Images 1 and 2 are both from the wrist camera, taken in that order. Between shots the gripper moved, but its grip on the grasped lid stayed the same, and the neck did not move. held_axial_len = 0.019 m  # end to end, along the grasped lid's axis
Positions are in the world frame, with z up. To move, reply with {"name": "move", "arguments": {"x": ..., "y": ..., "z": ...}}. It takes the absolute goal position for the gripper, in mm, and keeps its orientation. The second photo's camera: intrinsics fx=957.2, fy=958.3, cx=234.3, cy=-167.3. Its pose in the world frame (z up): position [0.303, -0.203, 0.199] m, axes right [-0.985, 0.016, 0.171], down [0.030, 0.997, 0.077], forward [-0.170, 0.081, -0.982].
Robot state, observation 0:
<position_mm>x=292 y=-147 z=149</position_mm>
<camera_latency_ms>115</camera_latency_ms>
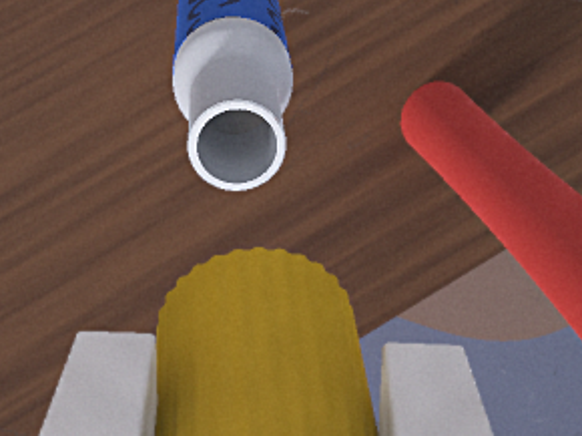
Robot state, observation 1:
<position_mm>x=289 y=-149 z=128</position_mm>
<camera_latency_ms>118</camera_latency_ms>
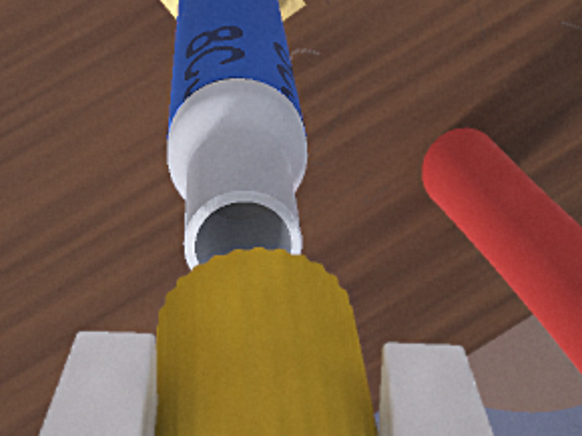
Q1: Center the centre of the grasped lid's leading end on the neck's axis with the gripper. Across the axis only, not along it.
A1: {"name": "move", "arguments": {"x": 289, "y": -144, "z": 127}}
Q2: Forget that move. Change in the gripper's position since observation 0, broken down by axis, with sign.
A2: x=-3 y=-2 z=-21
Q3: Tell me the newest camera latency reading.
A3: 118 ms
